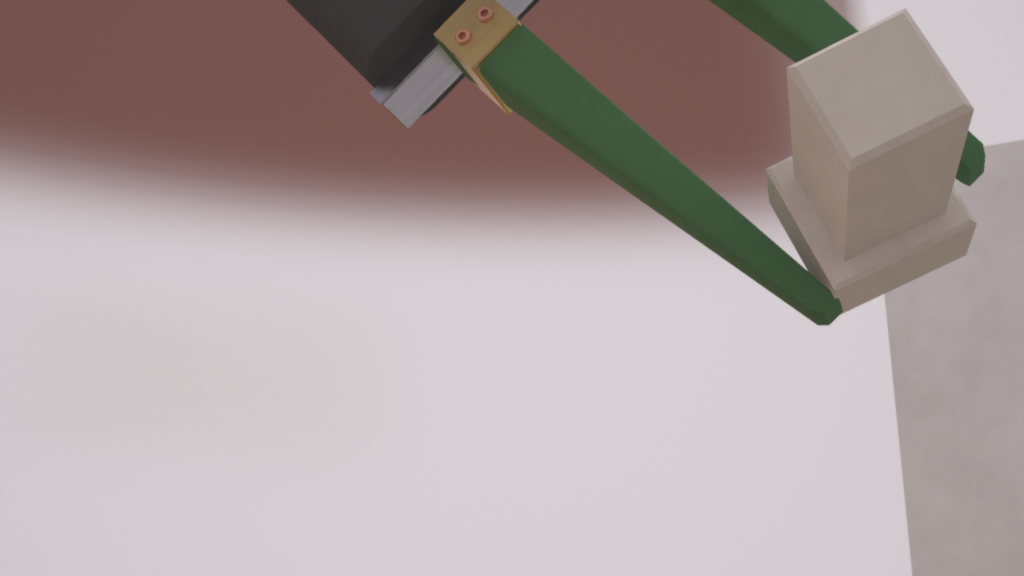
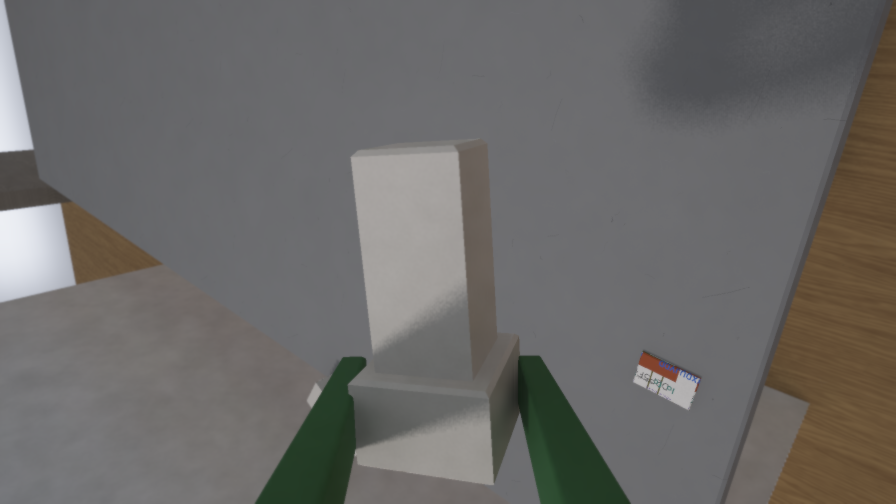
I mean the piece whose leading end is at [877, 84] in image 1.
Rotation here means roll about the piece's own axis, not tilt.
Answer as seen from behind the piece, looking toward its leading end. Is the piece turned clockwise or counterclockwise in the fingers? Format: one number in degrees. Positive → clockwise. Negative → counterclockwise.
-19

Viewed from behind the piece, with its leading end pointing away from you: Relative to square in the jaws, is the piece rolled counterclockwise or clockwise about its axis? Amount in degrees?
Counterclockwise, 19°

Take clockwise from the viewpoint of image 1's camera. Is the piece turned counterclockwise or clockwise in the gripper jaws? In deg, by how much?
Clockwise, 19°

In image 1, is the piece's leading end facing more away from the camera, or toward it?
Toward
